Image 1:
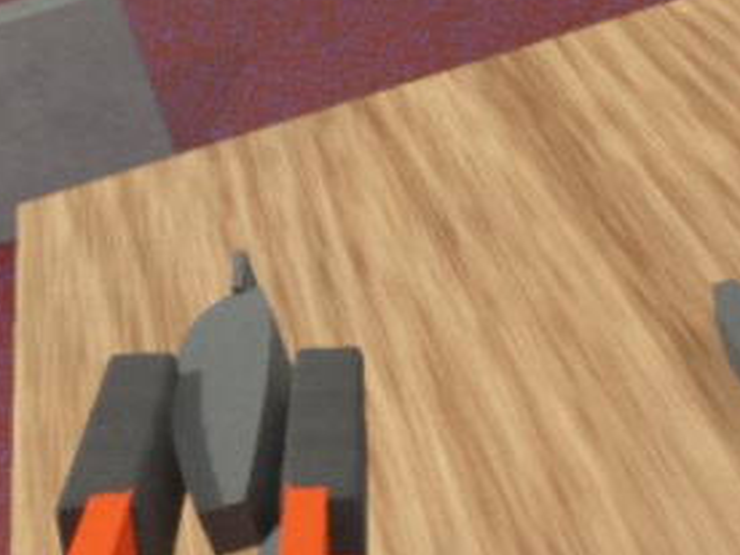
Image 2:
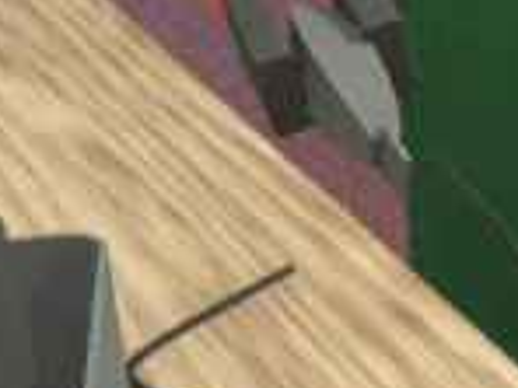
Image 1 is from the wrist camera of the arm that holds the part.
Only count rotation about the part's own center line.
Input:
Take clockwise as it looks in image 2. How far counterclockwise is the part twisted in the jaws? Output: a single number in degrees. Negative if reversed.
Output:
-15.2

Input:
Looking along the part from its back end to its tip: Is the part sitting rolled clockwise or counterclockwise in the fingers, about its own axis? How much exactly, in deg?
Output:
15.2 degrees counterclockwise

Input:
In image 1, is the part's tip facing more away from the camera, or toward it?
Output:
away

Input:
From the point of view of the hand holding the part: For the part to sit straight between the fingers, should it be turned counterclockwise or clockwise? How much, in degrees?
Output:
15.2 degrees clockwise

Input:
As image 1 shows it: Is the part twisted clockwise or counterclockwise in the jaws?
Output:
counterclockwise
